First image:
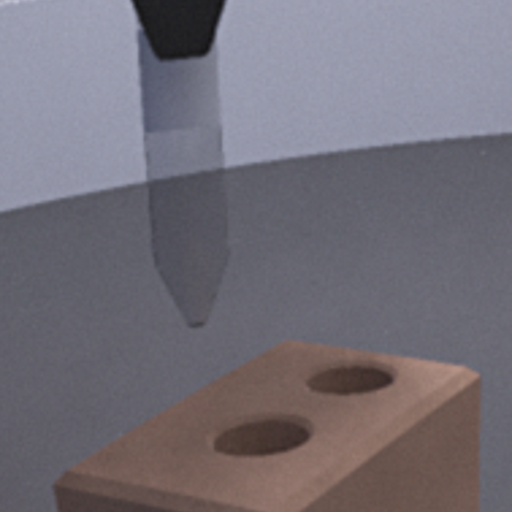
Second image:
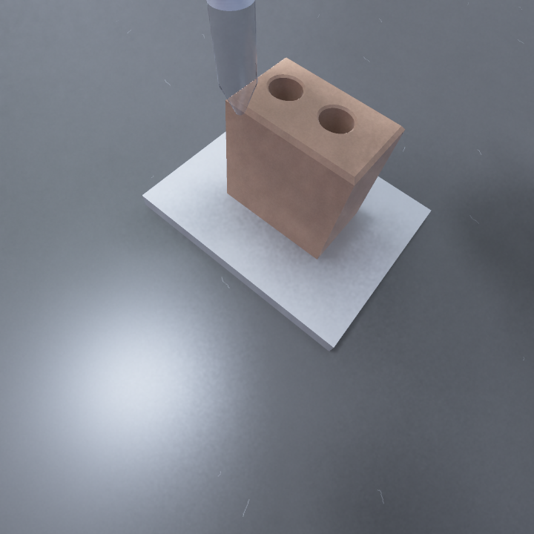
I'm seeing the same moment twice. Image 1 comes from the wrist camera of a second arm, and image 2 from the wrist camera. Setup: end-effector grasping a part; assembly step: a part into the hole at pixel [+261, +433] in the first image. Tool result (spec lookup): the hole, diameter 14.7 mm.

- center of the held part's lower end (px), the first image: [197, 325]
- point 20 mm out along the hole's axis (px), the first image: [250, 308]
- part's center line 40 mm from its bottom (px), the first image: [180, 101]
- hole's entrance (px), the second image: [337, 118]
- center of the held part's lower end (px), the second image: [240, 112]
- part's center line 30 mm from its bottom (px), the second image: [232, 20]
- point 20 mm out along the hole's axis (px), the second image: [353, 70]
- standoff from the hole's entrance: 6 mm
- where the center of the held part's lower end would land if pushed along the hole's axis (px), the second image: [239, 125]
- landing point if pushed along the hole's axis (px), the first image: [200, 356]
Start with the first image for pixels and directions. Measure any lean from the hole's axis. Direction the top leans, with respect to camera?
Away from the camera.
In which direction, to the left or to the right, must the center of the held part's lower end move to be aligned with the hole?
right
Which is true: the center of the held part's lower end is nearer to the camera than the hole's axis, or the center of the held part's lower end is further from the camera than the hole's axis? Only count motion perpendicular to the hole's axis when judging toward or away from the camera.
further
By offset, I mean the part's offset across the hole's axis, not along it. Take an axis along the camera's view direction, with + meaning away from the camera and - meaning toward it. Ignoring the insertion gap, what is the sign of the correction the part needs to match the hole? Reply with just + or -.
-
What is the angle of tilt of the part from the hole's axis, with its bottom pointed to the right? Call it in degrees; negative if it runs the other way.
-1
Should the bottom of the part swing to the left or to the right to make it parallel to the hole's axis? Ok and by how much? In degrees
right, 1 deg
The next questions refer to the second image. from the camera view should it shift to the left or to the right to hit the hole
to the right
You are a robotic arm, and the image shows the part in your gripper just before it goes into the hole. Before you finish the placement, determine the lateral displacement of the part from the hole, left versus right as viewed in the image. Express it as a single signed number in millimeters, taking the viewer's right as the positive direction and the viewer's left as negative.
-37 mm
